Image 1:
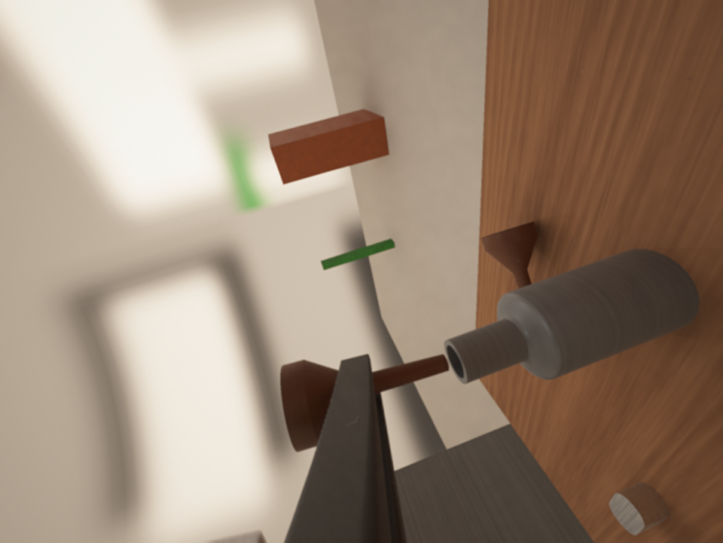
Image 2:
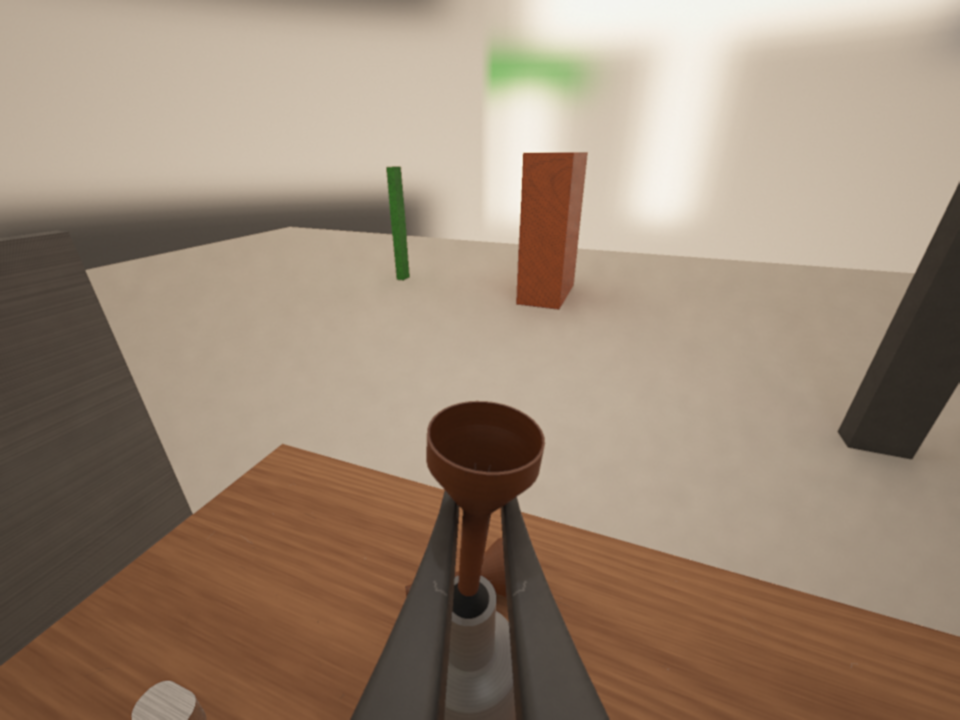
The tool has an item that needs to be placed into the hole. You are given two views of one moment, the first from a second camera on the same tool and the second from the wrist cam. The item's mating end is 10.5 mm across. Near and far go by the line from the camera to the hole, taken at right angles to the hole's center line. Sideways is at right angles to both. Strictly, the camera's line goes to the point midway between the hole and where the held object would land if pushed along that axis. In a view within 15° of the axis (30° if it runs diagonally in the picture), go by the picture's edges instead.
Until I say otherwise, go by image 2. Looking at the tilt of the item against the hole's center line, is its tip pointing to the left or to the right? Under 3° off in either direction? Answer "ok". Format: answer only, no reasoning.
left
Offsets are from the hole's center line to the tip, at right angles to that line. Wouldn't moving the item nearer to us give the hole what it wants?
Yes
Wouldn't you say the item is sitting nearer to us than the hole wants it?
No
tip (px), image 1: (445, 362)
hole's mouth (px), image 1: (454, 361)
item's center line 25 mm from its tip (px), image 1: (397, 376)
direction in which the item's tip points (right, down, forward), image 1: [0.97, -0.23, 0.13]
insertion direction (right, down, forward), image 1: [0.94, -0.31, 0.11]
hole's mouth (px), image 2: (469, 598)
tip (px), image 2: (468, 586)
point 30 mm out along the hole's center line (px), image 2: (468, 547)
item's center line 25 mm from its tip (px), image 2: (473, 543)
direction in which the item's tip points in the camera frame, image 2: [-0.09, 0.89, 0.45]
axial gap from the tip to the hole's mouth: 4.1 mm
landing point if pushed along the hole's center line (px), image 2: (468, 592)
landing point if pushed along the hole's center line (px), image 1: (452, 359)
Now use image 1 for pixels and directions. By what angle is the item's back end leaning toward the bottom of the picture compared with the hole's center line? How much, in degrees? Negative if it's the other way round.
-4
